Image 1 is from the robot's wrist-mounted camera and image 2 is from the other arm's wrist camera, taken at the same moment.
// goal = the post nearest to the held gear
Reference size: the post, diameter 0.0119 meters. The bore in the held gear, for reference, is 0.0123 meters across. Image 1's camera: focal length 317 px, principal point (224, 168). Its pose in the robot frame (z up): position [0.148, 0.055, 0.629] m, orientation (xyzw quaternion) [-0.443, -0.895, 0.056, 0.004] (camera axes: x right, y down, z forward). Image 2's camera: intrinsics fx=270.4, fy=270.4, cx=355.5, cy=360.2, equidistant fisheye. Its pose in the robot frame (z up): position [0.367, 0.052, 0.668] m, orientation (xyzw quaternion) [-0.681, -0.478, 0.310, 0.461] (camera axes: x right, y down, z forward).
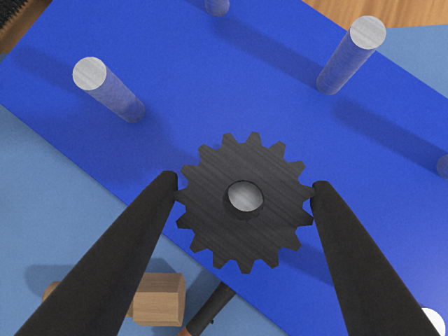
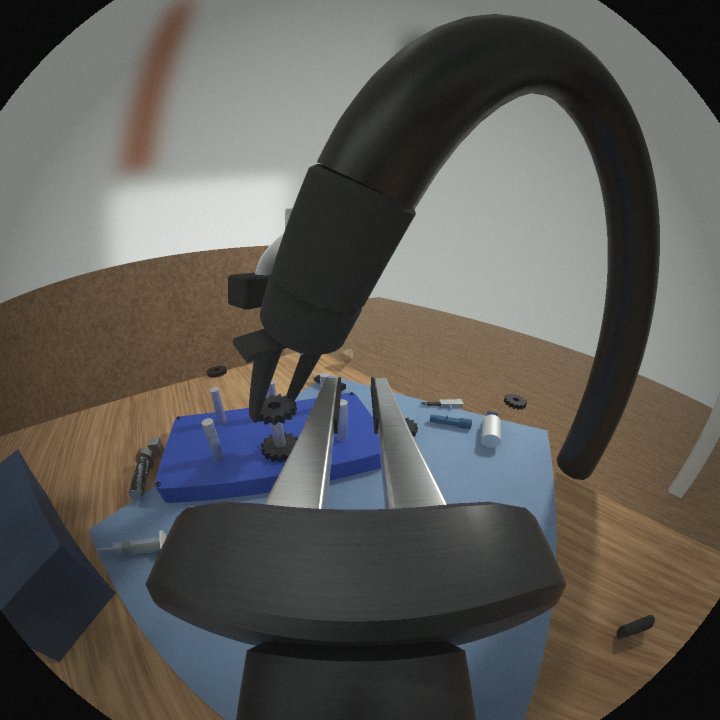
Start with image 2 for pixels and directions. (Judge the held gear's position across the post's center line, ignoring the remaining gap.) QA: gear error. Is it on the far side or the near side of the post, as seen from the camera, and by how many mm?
Near side, 2.8 mm
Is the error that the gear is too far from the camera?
No
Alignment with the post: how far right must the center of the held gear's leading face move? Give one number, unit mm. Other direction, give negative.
-0.7
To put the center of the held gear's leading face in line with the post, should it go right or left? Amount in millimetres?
left, 0.7 mm
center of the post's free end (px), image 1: (246, 192)
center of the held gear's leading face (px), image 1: (243, 200)
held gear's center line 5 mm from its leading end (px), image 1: (243, 200)
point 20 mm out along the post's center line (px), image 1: (248, 190)
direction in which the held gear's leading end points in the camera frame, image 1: [0.06, 0.10, 0.99]
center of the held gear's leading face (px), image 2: (275, 412)
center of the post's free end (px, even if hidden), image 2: (274, 412)
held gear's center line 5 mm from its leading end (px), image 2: (274, 407)
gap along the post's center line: 2.5 mm
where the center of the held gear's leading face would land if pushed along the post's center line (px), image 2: (275, 414)
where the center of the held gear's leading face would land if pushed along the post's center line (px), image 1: (243, 200)
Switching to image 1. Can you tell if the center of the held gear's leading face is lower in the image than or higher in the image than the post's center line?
lower
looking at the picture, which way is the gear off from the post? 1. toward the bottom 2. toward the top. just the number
1
